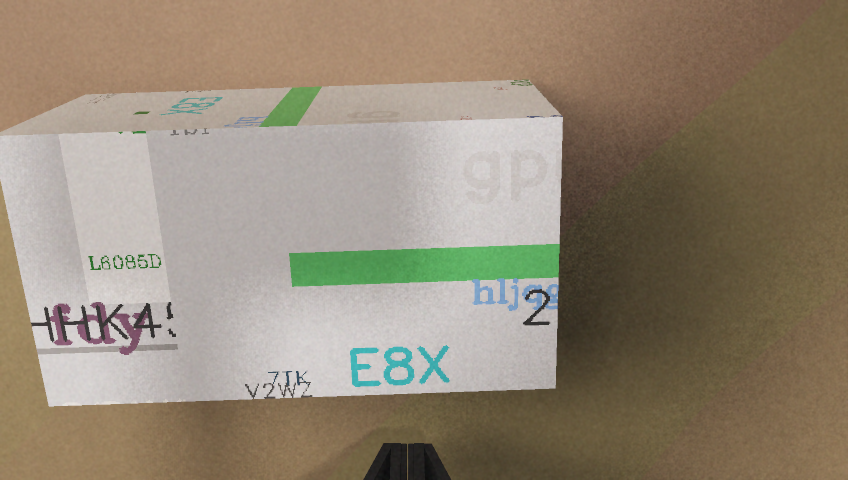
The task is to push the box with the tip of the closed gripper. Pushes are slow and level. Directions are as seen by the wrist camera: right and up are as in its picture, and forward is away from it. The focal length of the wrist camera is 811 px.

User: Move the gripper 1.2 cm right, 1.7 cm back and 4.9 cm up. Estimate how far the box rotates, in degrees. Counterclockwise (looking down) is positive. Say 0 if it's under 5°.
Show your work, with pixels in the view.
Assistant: The push goes from (407, 459) to (474, 195).
In the view, it goes mostly up.
The center of mass is at (305, 231). Projected to the push's height, it's at (308, 222).
The push's line passes right of the center of mass.
Pushing up, right of the center of mass, turns it counterclockwise.
Answer: 34

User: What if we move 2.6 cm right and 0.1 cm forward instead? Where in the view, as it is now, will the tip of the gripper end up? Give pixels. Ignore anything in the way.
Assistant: (545, 458)

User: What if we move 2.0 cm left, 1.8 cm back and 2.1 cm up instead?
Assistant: (285, 360)
